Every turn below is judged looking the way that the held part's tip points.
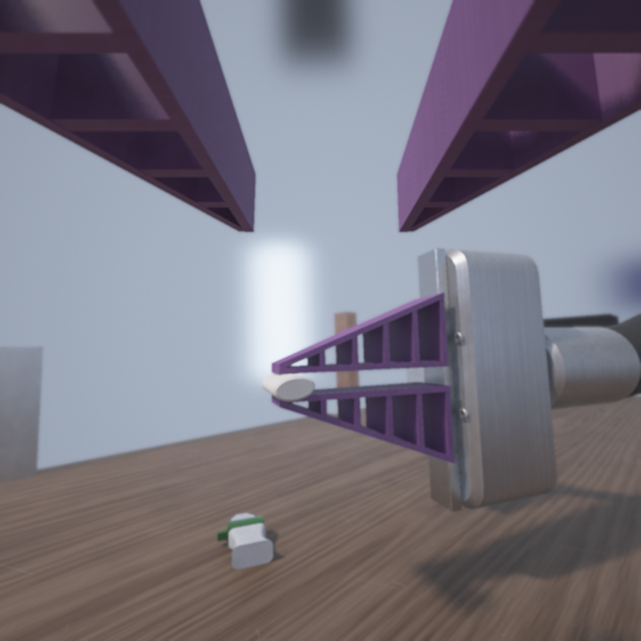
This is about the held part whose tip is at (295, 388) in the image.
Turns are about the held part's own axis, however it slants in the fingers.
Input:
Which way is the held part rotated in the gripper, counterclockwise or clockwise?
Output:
clockwise
